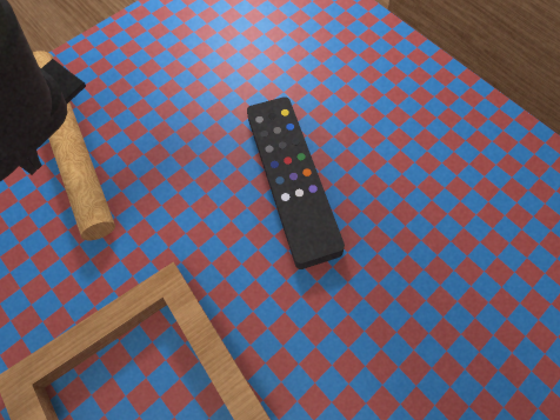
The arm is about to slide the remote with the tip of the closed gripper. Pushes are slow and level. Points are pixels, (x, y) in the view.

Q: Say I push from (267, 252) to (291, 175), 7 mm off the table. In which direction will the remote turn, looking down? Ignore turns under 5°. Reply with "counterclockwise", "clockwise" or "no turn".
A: counterclockwise
